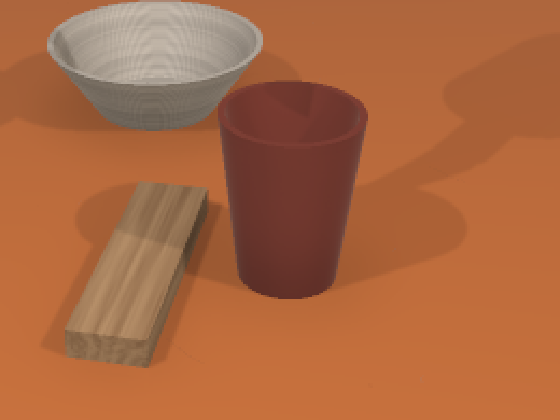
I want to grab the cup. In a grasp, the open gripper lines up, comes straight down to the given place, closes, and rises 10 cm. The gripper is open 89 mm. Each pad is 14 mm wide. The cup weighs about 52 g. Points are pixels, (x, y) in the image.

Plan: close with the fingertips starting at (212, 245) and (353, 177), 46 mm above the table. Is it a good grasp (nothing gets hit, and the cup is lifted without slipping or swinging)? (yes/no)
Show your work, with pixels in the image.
Way in: a finger hits the cup at (357, 103).
Answer: no
